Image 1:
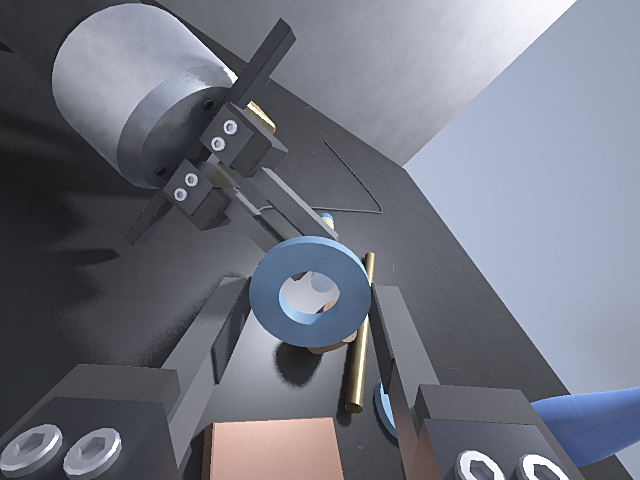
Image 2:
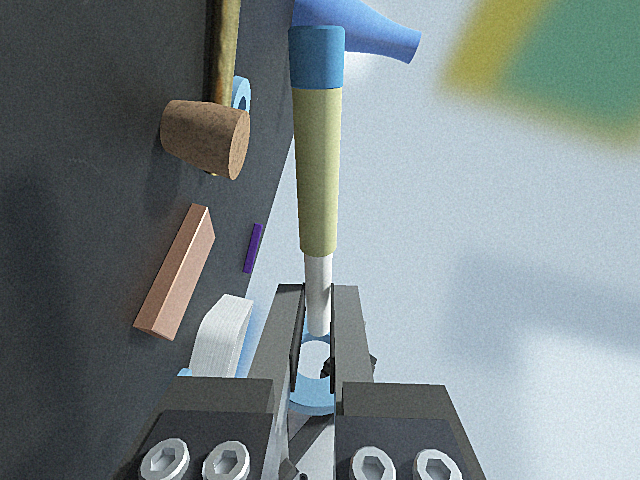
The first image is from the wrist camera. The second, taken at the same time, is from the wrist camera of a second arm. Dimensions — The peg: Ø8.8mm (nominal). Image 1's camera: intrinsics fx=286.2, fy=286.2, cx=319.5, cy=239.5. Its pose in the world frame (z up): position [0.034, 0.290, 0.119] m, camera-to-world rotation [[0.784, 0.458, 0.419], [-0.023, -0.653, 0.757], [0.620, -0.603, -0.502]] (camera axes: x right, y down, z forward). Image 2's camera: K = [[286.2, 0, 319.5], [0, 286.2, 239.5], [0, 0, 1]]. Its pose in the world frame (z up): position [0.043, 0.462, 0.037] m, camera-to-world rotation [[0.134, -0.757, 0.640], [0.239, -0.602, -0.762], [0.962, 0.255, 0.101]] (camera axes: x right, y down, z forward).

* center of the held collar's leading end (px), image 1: (310, 289)
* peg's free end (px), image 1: (322, 282)
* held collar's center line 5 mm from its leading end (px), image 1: (309, 297)
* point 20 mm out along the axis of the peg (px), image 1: (321, 311)
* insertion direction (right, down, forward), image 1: [0.02, -0.32, 0.95]
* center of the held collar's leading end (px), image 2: (316, 353)
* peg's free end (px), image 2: (318, 327)
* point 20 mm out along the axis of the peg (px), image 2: (318, 358)
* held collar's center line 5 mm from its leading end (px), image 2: (315, 361)
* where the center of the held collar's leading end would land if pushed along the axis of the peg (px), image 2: (315, 336)
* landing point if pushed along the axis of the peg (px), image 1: (312, 276)
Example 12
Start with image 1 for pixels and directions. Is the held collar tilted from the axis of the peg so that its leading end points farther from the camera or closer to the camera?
closer
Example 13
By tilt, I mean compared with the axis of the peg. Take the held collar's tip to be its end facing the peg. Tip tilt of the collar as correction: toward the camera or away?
As correction, the tip should be tilted 3.1° away from the camera.
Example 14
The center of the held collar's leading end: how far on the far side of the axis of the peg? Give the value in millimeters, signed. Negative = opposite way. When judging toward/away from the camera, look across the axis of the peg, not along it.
-2.1
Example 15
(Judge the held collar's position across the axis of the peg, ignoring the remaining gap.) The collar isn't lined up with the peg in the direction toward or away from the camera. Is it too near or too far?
Too near
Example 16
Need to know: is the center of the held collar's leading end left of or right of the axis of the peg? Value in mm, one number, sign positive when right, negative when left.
-4.0
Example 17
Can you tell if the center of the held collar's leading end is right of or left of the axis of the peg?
left
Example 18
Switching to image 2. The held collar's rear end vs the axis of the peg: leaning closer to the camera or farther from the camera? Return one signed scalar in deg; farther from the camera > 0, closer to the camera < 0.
2.0
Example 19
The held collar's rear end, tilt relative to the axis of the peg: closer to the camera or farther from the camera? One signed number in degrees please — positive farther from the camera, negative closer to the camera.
2.0
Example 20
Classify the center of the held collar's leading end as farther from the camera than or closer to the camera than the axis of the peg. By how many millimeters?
closer, 4.3 mm
